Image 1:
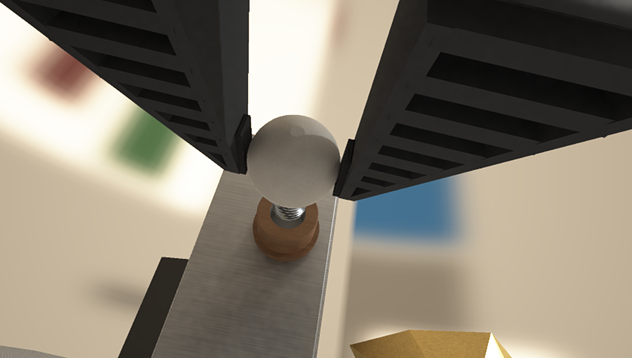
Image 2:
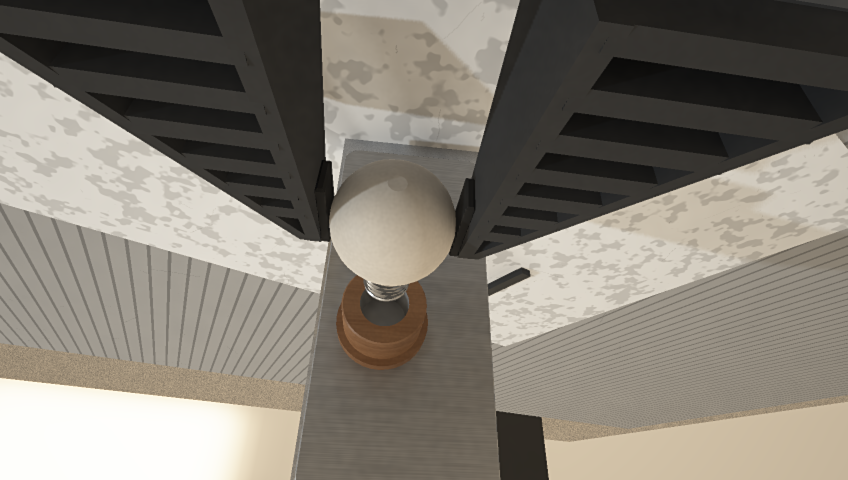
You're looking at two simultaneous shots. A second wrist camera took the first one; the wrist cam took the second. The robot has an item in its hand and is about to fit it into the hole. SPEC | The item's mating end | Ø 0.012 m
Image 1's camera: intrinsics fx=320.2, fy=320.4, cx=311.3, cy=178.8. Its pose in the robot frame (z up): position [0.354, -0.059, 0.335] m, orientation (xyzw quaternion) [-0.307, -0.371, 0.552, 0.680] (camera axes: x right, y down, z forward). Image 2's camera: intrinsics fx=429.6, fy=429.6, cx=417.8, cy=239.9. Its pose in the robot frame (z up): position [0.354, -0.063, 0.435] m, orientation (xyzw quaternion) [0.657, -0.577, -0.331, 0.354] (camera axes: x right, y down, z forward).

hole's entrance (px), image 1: x=288, y=212
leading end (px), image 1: x=288, y=205
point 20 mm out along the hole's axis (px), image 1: x=291, y=185
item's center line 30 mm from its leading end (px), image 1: x=294, y=155
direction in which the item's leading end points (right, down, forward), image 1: [-0.11, 0.52, 0.84]
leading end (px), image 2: x=386, y=281
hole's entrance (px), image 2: x=384, y=302
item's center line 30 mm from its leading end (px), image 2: x=394, y=214
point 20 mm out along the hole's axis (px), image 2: x=388, y=268
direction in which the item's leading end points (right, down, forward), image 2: [-0.11, 0.52, 0.84]
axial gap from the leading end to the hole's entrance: 9 mm
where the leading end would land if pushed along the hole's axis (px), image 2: x=384, y=296
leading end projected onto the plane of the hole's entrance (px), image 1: x=287, y=216
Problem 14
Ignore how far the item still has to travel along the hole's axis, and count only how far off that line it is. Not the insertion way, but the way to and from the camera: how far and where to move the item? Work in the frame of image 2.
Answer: 2 mm closer to the camera
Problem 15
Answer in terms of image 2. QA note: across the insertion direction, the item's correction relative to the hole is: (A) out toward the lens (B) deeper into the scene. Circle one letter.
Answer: A
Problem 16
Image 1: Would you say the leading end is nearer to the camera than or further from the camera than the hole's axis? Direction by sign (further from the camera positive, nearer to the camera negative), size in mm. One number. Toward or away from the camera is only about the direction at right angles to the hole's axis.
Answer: -2
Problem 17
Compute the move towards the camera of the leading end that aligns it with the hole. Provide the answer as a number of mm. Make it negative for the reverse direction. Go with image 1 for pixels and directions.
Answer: -2
